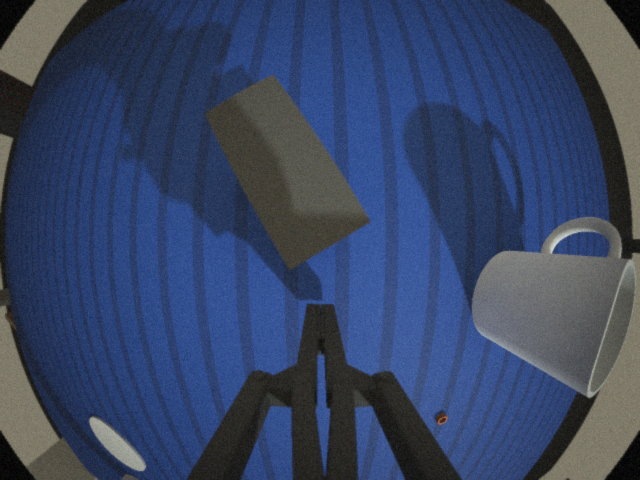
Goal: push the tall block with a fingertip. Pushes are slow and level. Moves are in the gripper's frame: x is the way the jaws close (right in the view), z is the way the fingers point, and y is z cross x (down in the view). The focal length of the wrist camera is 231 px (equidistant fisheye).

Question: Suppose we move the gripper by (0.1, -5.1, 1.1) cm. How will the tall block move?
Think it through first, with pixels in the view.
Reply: The push goes from (320, 311) to (323, 220).
In the view, it goes mostly up.
The center of mass is at (289, 182). Projected to the push's height, it's at (293, 191).
The push's line passes right of the center of mass.
Pushing up, right of the center of mass, turns it counterclockwise.
Answer: It slides, and turns counterclockwise by about 10° (seen from above).
